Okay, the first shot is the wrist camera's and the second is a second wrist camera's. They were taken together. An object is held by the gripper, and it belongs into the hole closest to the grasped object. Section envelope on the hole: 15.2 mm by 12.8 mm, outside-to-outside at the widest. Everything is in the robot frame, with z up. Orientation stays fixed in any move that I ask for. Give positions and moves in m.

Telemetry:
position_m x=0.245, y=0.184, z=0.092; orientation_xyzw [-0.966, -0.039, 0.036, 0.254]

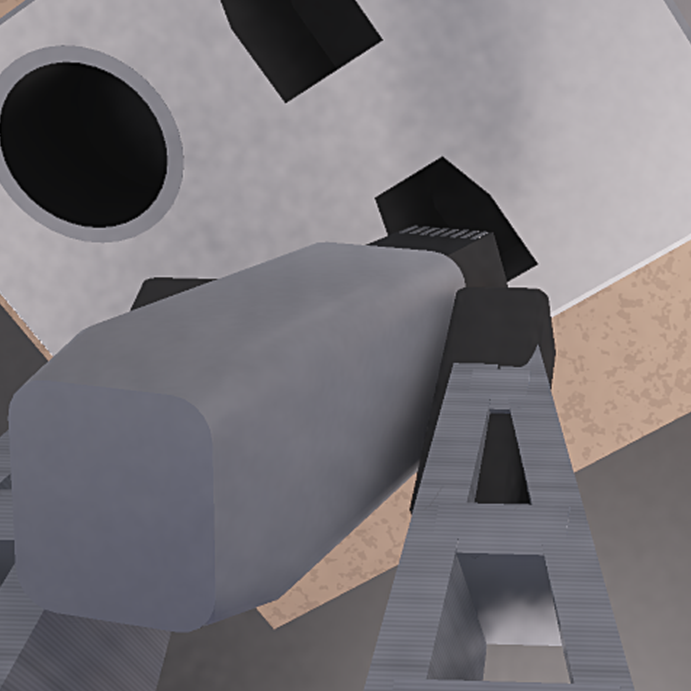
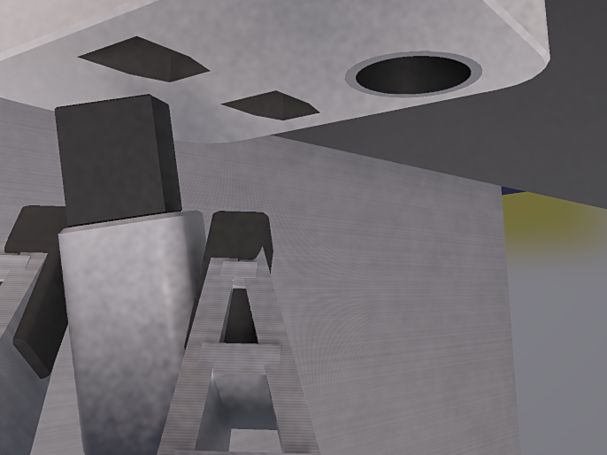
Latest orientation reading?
[-0.966, -0.039, 0.036, 0.254]
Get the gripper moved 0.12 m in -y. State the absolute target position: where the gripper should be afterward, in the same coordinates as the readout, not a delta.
x=0.245, y=0.064, z=0.092
